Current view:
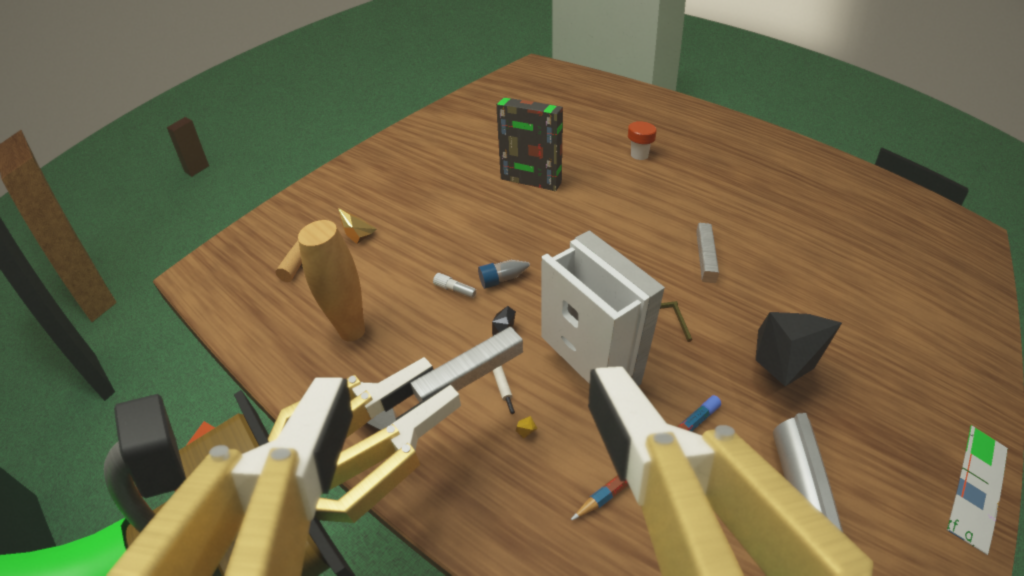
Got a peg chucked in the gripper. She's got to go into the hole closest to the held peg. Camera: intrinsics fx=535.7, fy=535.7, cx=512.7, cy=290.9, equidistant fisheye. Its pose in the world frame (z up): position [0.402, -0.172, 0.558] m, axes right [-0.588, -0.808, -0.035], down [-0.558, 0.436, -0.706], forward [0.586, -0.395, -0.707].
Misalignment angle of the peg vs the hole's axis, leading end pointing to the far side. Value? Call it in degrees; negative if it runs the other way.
0
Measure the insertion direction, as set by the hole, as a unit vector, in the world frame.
[0.00, -1.00, 0.00]
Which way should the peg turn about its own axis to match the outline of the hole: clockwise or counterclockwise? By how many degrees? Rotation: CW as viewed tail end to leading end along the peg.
0°
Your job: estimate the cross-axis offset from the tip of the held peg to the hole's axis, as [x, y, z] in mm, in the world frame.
[-3.2, 0.0, -1.1]
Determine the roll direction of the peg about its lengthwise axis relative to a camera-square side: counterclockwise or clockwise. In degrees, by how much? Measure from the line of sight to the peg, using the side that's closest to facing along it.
35° counterclockwise
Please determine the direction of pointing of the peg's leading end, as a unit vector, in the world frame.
[0.00, -1.00, 0.00]
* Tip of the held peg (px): (516, 339)
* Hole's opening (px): (570, 314)
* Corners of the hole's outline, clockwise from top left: (562, 298), (578, 312), (577, 329), (561, 315)
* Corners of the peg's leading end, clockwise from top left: (509, 325), (522, 339), (523, 353), (510, 340)
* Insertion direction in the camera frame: [0.81, -0.44, 0.40]
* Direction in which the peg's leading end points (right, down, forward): [0.81, -0.44, 0.40]
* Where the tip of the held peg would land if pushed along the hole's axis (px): (567, 310)
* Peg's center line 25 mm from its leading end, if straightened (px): (482, 359)
